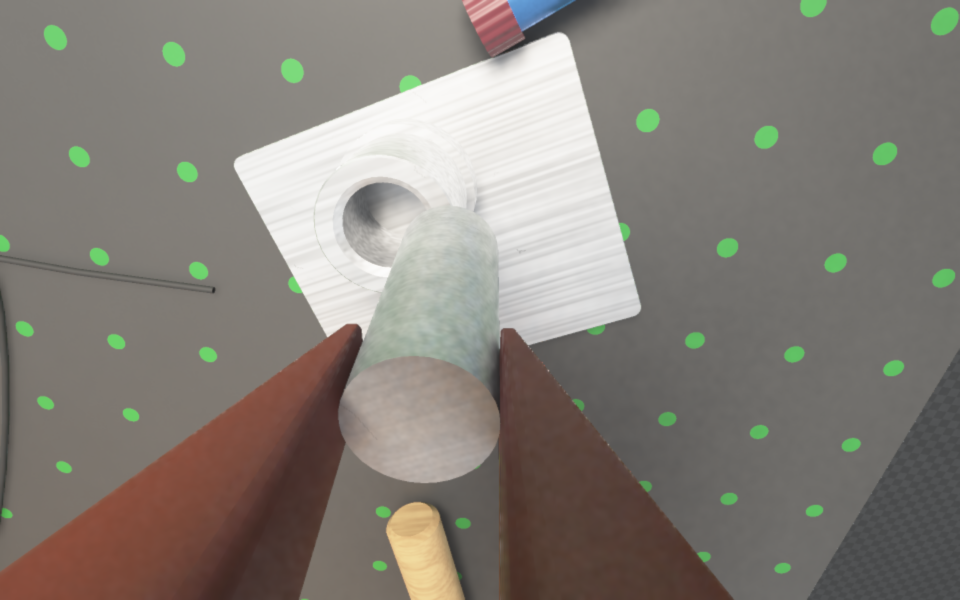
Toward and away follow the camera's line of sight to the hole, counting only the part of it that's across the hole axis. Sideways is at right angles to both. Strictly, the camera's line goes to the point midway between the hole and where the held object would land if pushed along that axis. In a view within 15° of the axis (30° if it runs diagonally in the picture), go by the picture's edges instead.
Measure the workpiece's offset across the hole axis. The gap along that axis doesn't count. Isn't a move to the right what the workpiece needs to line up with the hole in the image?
No
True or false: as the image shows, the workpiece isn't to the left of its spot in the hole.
True
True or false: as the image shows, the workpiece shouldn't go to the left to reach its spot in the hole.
False
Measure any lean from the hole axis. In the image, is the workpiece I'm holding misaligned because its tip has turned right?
No
